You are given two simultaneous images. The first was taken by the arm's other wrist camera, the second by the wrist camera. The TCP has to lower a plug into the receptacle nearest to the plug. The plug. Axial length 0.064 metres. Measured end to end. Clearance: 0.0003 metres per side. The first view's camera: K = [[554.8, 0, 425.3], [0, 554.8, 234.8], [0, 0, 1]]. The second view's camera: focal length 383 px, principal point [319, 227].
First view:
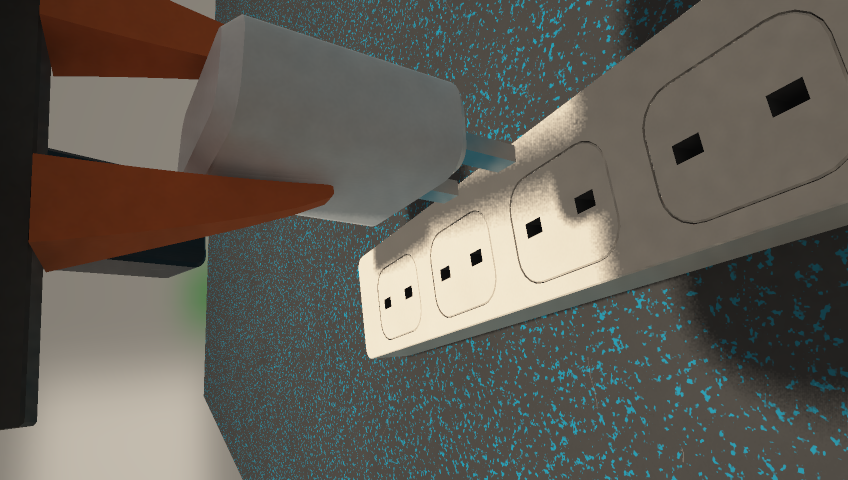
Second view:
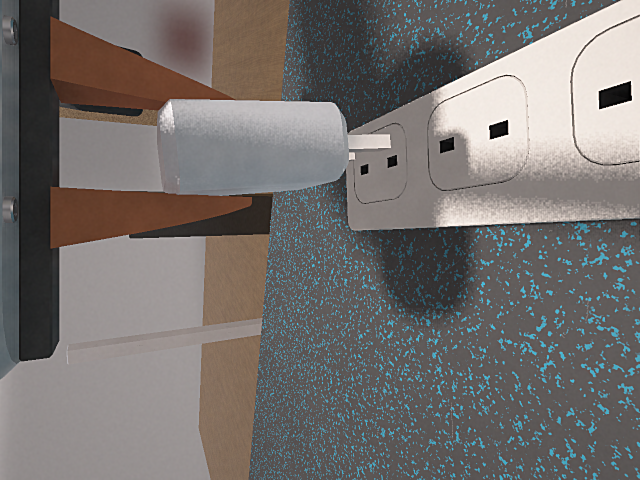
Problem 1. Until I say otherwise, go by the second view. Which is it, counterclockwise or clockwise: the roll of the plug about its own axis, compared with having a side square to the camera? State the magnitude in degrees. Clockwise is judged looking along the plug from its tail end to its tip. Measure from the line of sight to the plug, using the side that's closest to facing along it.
9° counterclockwise
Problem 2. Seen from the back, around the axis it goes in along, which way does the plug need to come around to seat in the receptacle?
Counterclockwise
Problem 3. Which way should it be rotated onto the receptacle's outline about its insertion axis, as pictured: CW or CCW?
CCW
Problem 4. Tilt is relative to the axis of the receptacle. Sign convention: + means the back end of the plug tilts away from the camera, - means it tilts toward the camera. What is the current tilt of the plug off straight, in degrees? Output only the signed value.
+2
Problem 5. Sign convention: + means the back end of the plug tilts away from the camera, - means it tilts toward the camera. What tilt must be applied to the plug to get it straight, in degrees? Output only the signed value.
-2
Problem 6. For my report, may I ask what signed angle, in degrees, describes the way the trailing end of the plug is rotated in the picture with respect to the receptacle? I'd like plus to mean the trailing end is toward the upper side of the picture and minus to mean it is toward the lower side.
-6°
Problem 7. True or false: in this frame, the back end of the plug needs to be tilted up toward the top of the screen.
True
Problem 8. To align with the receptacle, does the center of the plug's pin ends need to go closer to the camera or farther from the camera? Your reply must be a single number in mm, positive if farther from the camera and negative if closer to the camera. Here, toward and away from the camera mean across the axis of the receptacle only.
-11
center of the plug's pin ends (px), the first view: [478, 177]
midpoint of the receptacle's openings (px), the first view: [557, 215]
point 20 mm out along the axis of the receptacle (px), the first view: [501, 212]
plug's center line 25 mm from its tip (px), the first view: [385, 156]
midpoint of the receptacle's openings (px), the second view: [470, 138]
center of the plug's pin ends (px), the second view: [367, 149]
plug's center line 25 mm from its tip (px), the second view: [296, 152]
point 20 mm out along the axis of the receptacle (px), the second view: [426, 132]
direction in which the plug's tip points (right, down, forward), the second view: [0.91, -0.11, 0.39]
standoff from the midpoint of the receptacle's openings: 35 mm
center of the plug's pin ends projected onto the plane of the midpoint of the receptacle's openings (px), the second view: [444, 156]
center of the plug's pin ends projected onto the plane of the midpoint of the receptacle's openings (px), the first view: [584, 187]
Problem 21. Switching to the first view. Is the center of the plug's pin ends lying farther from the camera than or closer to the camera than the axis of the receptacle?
closer
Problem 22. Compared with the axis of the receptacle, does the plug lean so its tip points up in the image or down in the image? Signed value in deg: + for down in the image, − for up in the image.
6
